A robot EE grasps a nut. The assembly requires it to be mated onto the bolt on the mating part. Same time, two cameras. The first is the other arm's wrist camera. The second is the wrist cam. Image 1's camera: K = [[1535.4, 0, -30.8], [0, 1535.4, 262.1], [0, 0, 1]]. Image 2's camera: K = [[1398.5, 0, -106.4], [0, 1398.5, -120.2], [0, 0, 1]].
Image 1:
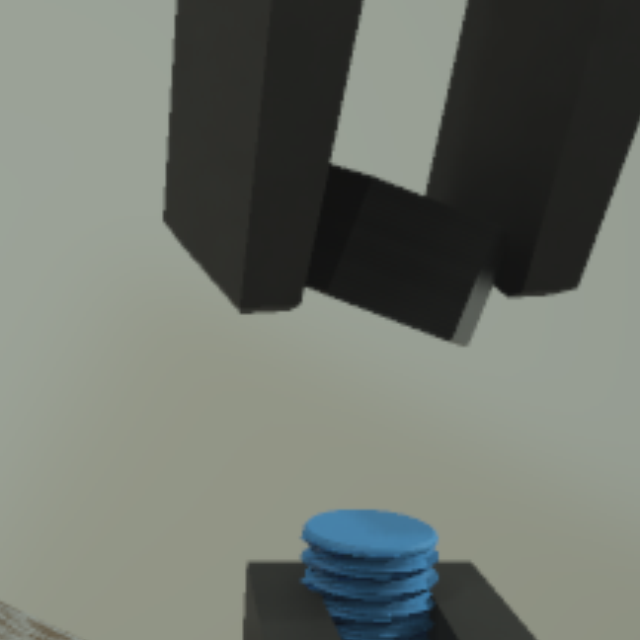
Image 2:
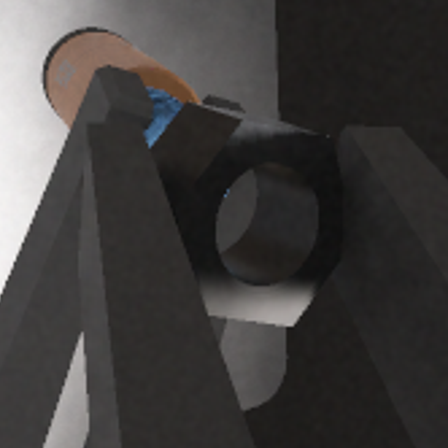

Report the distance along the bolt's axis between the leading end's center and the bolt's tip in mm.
20 mm
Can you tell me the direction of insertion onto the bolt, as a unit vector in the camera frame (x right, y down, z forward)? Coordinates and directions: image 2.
[0.00, 0.00, 1.00]
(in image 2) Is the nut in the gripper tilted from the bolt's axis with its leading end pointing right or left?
left
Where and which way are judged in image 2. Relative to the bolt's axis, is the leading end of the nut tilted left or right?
left
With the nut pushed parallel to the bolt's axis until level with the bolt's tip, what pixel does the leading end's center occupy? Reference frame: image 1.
(345, 526)
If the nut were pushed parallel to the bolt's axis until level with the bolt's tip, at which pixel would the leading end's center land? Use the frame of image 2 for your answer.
(171, 161)
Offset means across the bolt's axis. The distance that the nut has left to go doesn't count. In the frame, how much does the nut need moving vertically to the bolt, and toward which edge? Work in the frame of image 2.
1 mm, toward the bottom edge
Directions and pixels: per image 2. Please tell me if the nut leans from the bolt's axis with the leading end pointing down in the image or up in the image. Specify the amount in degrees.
up, 2°
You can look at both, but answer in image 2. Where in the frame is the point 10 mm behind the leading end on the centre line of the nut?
(266, 224)
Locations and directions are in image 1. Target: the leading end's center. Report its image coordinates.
(351, 304)
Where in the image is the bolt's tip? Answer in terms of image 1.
(370, 527)
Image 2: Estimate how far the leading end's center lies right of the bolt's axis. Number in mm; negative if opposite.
-2
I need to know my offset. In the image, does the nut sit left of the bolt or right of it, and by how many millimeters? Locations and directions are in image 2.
Left of it, 2 mm
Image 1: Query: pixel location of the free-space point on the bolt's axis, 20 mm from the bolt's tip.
(376, 304)
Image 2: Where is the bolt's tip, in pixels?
(186, 168)
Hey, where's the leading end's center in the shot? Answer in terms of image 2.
(208, 198)
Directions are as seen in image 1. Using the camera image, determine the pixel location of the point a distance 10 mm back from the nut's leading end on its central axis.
(395, 196)
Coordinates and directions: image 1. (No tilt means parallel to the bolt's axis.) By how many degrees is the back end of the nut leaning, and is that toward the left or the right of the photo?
20°, toward the right.
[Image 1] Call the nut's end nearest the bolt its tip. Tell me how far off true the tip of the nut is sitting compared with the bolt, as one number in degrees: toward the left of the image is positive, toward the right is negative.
20°
